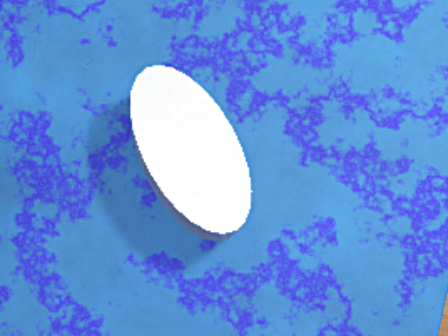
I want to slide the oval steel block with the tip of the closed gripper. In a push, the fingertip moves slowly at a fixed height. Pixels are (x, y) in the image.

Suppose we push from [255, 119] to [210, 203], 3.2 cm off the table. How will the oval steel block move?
It slides, and turns clockwise by about 35° (seen from above).
